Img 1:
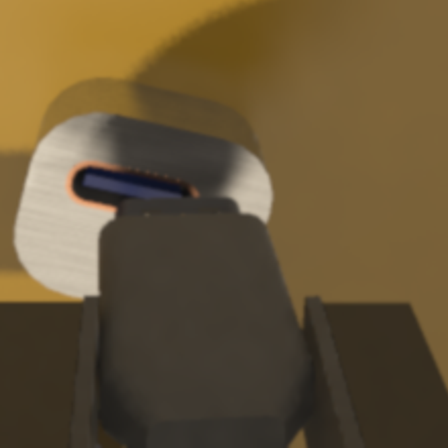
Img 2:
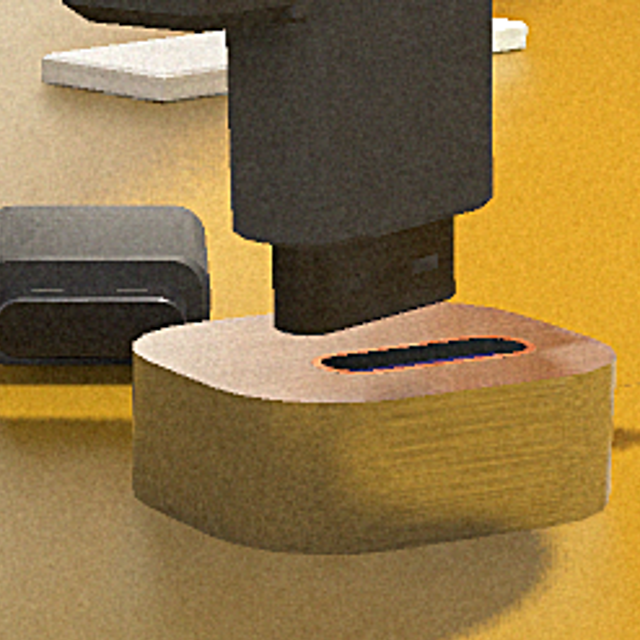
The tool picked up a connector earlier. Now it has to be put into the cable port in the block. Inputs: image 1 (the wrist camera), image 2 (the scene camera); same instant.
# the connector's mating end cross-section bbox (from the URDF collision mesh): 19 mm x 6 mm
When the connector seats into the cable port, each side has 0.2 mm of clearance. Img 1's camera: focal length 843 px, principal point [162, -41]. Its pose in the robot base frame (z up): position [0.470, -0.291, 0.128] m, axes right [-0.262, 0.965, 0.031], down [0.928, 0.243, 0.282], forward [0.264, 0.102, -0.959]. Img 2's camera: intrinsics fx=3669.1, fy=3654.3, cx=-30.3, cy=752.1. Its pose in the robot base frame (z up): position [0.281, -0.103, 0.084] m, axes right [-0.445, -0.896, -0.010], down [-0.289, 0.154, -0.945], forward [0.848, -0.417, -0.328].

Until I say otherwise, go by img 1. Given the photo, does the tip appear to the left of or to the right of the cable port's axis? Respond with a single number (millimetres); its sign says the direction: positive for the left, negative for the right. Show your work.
Tip at [177, 213], cable port at [132, 193]
Gap along the axis ≈ 4.6 mm
Pushed straight in, it lands at [175, 196]
Its miss has a component of 42.9 px to the right
Scale that way ≈ 6.47 px/mm
Offset = 42.9 / 6.47 = 6.6 mm
=> -6.6

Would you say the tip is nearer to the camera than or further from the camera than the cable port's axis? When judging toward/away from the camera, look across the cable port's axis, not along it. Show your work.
Img 1: tip at [177, 213], cable port at [132, 193]
Img 2: tip at [365, 312], cable port at [424, 354]
Let g be the gap along the axis, d the offset away from img 1's camera, and s the offset to the right in img 1
s ≈ 6.6 mm
In img 1 it looks 3.0 mm out along the axis: 0.53 g + 0.85 d - 0.04 s = 3.0
In img 2 it looks 3.5 mm out along the axis: 0.97 g + 0.14 d - 0.17 s = 3.5
Solving: g = 4.6 mm, d = 1.0 mm
=> Further

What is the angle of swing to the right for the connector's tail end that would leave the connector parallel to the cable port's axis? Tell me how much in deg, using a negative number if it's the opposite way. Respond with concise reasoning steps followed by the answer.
Tip at [177, 213]
30 mm back along its center line: [202, 363]
If it were straight, that would be at [189, 362]
The difference has a component of 13.2 px to the right
At about 8.64 px/mm, that's 13.2 / 8.64 = 1.5 mm
Its tail end leans asin(1.5 / 30) = 3° that way, so its tip points to the left
=> -3

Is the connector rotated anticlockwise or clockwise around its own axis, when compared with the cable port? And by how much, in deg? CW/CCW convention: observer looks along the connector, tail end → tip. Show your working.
Across its tip, its midline runs from [114, 215] to [239, 212]
Matched to the cable port, that would run from [116, 202] to [236, 225]
So it's rolled about 14° anticlockwise
=> Anticlockwise, 14°
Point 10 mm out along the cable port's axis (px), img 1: [132, 231]
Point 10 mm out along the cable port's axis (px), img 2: [428, 239]
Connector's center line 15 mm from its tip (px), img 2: [362, 135]
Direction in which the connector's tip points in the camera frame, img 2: [0.06, 0.93, 0.35]
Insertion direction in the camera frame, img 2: [0.01, 0.94, 0.33]
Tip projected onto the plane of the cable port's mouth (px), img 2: [364, 365]
